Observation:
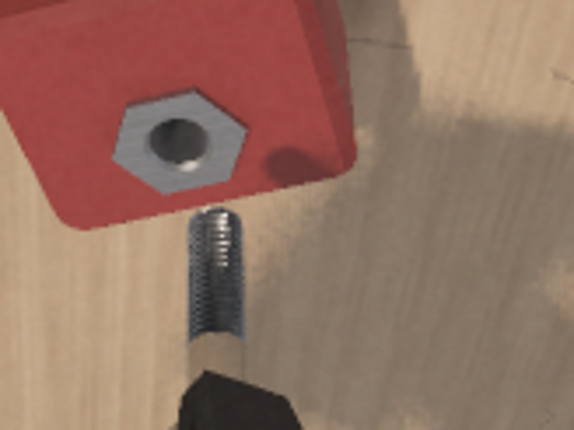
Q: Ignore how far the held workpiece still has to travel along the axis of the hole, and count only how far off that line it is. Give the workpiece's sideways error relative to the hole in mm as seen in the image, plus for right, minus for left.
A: +4 mm
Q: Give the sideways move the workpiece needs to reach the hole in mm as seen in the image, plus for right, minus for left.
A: -4 mm
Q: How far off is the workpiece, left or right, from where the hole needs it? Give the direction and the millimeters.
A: 4 mm right
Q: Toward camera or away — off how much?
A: 4 mm toward the camera.
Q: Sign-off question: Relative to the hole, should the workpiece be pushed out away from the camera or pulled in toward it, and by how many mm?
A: Out away from the camera, 4 mm
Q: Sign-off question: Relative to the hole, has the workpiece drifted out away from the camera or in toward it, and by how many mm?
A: In toward the camera, 4 mm
